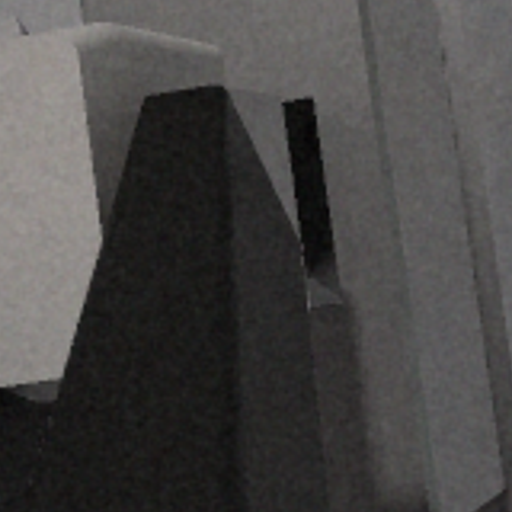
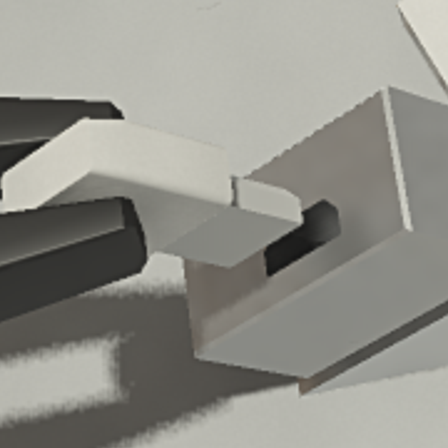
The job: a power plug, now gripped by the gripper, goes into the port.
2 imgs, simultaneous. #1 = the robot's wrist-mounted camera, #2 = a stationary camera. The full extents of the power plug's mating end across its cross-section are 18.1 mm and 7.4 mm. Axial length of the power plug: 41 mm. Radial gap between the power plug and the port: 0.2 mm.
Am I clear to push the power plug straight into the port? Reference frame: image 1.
Yes. It's lined up and straight, so push it straight in.
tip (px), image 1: (254, 208)
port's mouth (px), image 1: (285, 206)
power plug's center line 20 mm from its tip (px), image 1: (162, 209)
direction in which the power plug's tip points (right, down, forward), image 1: [0.16, 0.06, 0.99]
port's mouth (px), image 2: (300, 235)
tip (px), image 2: (264, 225)
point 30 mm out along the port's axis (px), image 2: (152, 199)
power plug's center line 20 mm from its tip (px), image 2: (164, 201)
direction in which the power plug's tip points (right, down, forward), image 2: [0.59, 0.20, 0.78]
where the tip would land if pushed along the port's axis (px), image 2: (300, 234)
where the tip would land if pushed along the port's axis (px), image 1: (284, 207)
